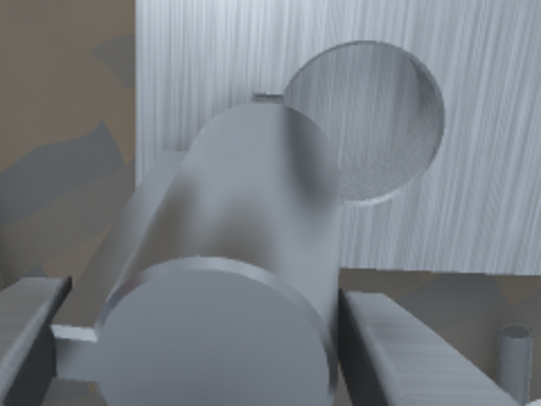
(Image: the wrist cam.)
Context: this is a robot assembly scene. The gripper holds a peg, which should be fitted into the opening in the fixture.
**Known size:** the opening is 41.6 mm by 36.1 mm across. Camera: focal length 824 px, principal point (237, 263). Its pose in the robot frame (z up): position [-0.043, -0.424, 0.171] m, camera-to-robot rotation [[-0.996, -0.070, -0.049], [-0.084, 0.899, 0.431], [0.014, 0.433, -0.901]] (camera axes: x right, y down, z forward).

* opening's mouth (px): (359, 127)
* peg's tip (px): (262, 176)
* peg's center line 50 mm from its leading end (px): (236, 274)
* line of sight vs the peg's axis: 20°
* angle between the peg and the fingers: 10°
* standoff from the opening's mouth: 5 mm
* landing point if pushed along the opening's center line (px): (261, 169)
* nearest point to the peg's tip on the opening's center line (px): (363, 133)
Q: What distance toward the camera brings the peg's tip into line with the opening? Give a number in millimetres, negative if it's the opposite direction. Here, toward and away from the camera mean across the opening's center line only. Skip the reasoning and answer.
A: 2
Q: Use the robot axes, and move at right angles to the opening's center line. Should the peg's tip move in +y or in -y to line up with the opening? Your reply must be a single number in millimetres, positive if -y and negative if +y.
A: 12
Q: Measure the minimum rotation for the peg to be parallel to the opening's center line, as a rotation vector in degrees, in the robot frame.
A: [0, -7, 0]
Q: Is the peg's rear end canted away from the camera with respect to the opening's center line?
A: no
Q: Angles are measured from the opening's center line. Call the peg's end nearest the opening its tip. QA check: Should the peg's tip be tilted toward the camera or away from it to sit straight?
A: The tip should be tilted 3° toward the camera.
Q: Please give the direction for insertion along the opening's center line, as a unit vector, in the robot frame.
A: [0.00, 0.00, -1.00]
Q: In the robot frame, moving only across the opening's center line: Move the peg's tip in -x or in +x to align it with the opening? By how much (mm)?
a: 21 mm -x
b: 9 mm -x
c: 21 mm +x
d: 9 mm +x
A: a
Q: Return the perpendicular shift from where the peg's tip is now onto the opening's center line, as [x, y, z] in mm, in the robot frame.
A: [-21.0, -11.5, 0.0]
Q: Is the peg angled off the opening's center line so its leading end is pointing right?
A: yes
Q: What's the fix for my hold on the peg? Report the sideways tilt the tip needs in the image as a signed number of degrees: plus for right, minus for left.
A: -7°
